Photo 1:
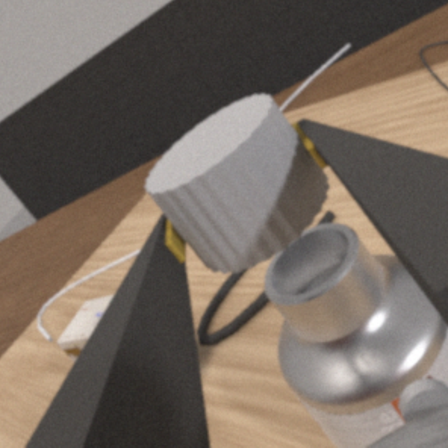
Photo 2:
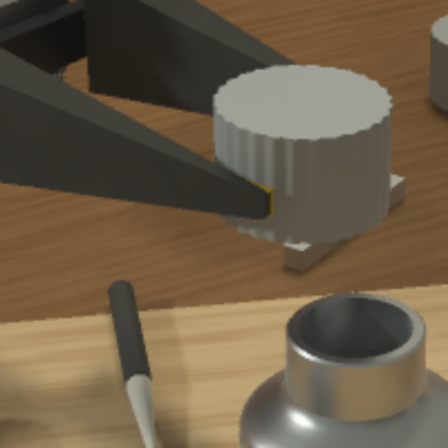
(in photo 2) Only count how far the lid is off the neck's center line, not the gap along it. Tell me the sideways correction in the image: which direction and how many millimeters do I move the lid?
Right, 13.1 mm
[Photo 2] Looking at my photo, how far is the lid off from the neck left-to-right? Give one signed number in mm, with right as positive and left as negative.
-13.1 mm
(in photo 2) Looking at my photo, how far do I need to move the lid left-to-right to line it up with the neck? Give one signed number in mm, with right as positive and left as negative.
+13.1 mm
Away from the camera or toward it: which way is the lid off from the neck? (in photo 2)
away
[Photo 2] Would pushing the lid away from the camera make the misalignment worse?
Yes
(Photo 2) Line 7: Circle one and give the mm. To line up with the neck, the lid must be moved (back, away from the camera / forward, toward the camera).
Forward, toward the camera, 11.4 mm
